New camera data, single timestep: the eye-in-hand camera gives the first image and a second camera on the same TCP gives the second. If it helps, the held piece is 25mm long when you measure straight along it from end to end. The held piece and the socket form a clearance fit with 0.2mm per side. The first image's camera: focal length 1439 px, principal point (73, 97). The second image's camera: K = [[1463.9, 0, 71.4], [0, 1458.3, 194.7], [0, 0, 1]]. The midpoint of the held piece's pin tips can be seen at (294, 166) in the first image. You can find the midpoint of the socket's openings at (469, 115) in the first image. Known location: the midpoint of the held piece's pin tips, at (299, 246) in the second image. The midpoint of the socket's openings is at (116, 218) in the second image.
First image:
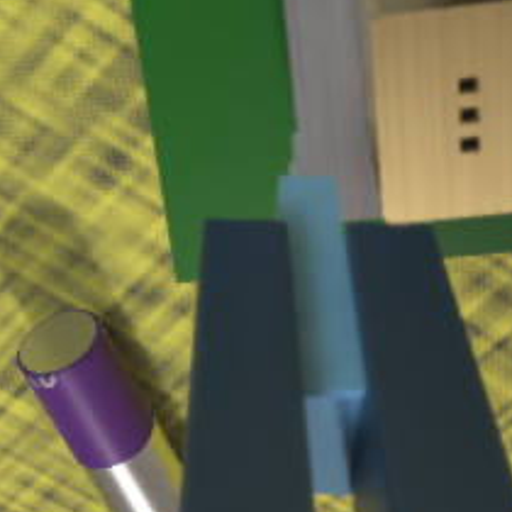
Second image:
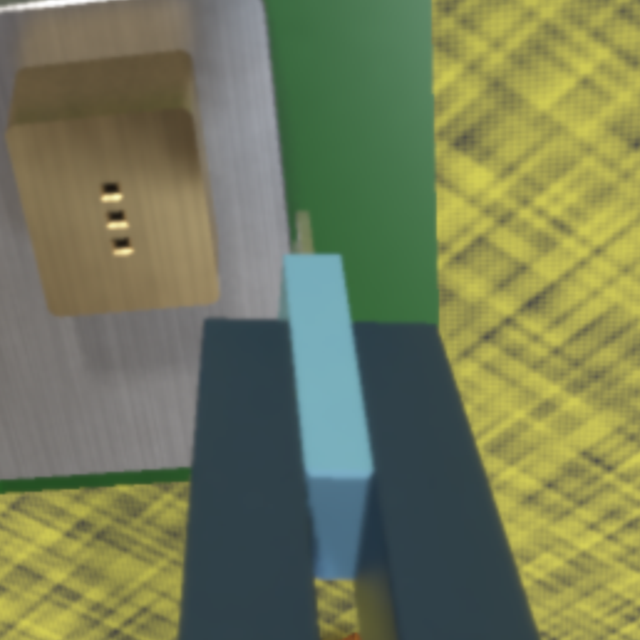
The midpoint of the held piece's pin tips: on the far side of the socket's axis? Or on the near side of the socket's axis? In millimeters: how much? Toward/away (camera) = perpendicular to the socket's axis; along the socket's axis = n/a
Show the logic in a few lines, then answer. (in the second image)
The second image: tip at (299, 246), socket at (116, 218)
The first image: tip at (294, 166), socket at (469, 115)
Let g be the gap along the axis, d the offset away from the second image's camera, and s the offset to the right in the second image
s ≈ 12.6 mm
In the second image it looks 1.2 mm out along the axis: 0.63 g + 0.77 d - 0.07 s = 1.2
In the first image it looks -0.1 mm out along the axis: 0.57 g - 0.77 d - 0.27 s = -0.1
Solving: g = 4.5 mm, d = -1.0 mm
So: 1.0 mm to the near side

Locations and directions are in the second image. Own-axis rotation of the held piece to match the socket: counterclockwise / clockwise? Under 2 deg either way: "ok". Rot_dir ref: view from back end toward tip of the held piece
counterclockwise

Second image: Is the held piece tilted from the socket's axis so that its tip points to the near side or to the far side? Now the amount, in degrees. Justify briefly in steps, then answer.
Tip at (299, 246)
20 mm back along its center line: (324, 459)
If it were straight, that would be at (321, 471)
The difference has a component of 11.8 px to the near side
At about 11.76 px/mm, that's 11.8 / 11.76 = 1.0 mm
Its back end leans asin(1.0 / 20) = 3° that way, so its tip points to the far side
So: 3 deg to the far side

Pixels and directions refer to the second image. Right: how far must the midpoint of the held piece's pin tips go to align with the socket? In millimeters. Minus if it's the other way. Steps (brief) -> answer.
Tip at (299, 246), socket at (116, 218)
Gap along the axis ≈ 4.4 mm
Pushed straight in, it lands at (295, 205)
Its miss has a component of 179.3 px right
Scale that way ≈ 14.19 px/mm
Offset = 179.3 / 14.19 = 12.6 mm
So: -12.6
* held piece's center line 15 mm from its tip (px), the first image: (311, 317)
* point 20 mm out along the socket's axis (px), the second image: (104, 426)
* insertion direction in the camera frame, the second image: [0.06, -0.62, 0.78]
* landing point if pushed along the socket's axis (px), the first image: (290, 130)

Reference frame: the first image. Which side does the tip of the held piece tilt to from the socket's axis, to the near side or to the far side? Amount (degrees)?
3 deg to the near side

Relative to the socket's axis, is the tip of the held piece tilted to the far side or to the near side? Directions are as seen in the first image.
near side
